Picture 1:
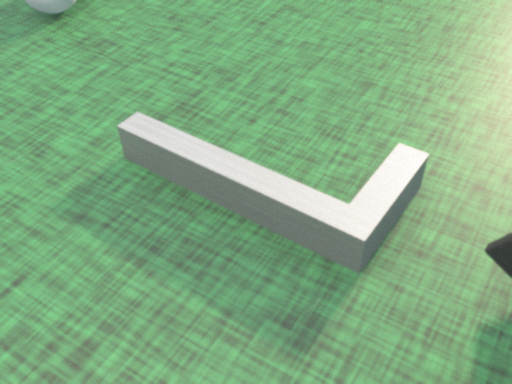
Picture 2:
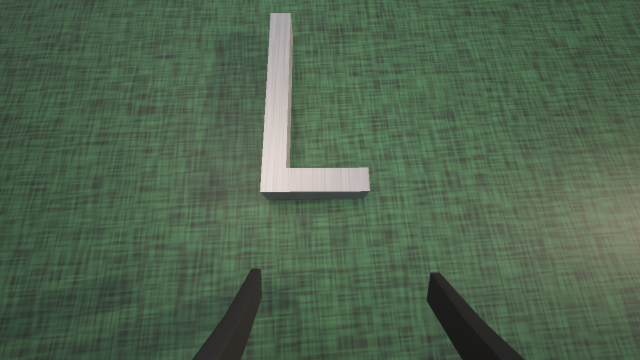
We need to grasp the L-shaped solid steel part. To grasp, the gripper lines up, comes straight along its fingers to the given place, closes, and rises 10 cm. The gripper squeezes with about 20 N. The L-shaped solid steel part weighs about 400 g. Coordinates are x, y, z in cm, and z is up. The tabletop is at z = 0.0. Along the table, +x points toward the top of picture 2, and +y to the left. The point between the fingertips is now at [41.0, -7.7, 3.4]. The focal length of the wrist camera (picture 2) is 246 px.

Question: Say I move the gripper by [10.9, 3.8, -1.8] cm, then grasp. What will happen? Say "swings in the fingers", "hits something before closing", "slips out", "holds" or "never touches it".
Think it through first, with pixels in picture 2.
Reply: Open fingertips: [220, 100] and [338, 104]
Their height above the table: 1.6 cm
Way in: clear.
The fingers overlap it by 0.9 cm from their tips.
Width at the pads: 1.3 cm
Once gripped, the pads press on it head-on.
Weight: about 400 g
Center of mass: [291, 121]
The pads can hold that.
Answer: holds
